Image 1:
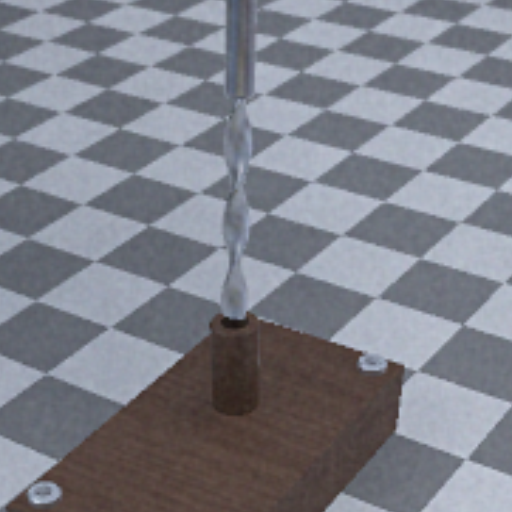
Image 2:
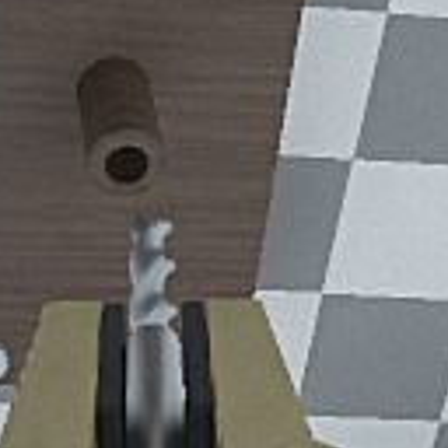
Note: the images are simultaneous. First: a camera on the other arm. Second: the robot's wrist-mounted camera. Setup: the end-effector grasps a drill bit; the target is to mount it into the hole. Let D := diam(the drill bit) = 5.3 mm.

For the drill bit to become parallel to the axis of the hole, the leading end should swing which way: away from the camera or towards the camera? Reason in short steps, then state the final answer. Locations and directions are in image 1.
If it were straight, the drill bit would be seen about 60° from end-on
It's seen about 77° from end-on
Its back end leans 77 - 60 = 17° away from the camera, so its leading end points towards the camera
Answer: away
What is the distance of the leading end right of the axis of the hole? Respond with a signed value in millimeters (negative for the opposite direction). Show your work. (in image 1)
Leading end at (233, 316), hole at (234, 321)
Gap along the axis ≈ 4.9 mm
Pushed straight in, it lands at (233, 339)
Its miss has a component of 1.1 px left
Scale that way ≈ 5.04 px/mm
Offset = 1.1 / 5.04 = 0.2 mm
Answer: -0.2
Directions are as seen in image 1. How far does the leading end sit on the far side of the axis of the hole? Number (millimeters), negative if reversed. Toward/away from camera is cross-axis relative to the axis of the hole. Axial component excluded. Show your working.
Image 1: leading end at (233, 316), hole at (234, 321)
Image 2: leading end at (151, 224), hole at (126, 165)
Let g be the gap along the axis, d the offset away from image 1's camera, and s the offset to the right in image 1
s ≈ -0.2 mm
In image 1 it looks 0.9 mm out along the axis: 0.86 g + 0.5 d = 0.9
In image 2 it looks 7.9 mm out along the axis: 0.55 g - 0.79 d - 0.26 s = 7.9
Solving: g = 4.9 mm, d = -6.6 mm
Answer: -6.6
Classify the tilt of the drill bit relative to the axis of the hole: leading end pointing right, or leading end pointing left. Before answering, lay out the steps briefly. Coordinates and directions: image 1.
Leading end at (233, 316)
50 mm back along its center line: (241, 10)
If it were straight, that would be at (231, 25)
The difference has a component of 10.1 px right
At about 6.14 px/mm, that's 10.1 / 6.14 = 1.6 mm
Its back end leans asin(1.6 / 50) = 2° that way, so its leading end points left
Answer: left
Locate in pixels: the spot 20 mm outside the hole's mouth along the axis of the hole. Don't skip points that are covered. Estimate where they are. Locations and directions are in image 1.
(234, 223)
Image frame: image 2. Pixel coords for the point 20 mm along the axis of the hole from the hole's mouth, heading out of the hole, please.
(143, 260)
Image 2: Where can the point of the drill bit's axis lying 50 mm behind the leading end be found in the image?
(154, 400)
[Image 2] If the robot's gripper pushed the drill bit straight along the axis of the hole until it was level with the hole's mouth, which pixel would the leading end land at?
(147, 202)
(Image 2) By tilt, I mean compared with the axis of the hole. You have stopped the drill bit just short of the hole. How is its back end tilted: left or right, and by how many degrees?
Left, 3°
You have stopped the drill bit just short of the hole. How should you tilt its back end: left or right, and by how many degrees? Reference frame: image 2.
Right, 3°
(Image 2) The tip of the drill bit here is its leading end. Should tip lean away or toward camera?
toward
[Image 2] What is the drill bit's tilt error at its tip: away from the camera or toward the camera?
The tip is off by 17° away from the camera.
